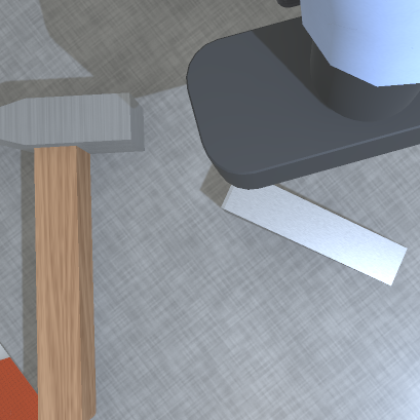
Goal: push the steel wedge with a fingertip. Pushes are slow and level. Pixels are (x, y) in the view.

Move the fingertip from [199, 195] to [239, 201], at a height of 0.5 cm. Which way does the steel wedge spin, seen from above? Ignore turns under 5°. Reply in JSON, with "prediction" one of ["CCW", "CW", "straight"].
{"prediction": "straight"}
